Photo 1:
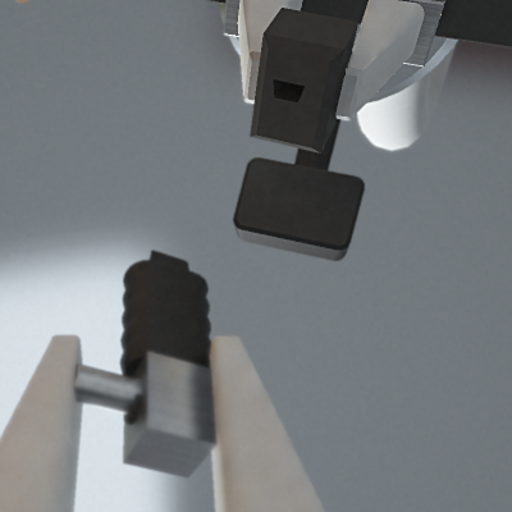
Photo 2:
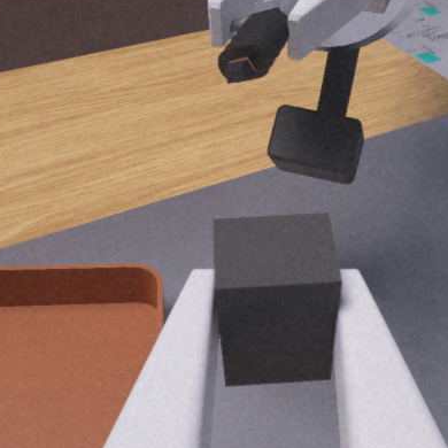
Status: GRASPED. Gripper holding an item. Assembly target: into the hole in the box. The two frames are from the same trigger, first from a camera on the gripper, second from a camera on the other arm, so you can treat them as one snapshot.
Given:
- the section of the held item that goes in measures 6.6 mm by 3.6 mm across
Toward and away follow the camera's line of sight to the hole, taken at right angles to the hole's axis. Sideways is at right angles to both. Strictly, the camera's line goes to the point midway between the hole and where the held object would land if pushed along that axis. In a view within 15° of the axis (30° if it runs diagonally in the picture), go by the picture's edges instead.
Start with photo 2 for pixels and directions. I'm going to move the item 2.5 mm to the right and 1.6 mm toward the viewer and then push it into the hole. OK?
Not yet. Tilt the item's back end 22.8° to the left, pivoting on its tip. Roll it 21.8° anticlockwise, as seen from its back end. Then make that move, and push it straight in.

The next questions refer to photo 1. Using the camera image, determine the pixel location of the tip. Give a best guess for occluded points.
x=165, y=261

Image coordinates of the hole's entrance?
x=287, y=91

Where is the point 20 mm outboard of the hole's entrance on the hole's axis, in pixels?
x=260, y=137

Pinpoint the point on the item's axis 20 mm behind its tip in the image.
x=167, y=353

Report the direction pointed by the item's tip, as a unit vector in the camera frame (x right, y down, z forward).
[0.00, -0.77, 0.64]

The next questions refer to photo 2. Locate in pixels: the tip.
x=235, y=76

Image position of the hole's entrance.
x=264, y=270

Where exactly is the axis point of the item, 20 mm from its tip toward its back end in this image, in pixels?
x=262, y=36

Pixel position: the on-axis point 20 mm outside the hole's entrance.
x=256, y=193

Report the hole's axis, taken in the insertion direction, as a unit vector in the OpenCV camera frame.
[0.08, 0.77, -0.64]

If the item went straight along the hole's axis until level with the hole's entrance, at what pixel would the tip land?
x=249, y=277

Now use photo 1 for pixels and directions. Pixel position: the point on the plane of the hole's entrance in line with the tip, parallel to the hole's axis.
x=277, y=81

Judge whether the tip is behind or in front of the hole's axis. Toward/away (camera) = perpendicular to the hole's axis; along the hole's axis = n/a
In front
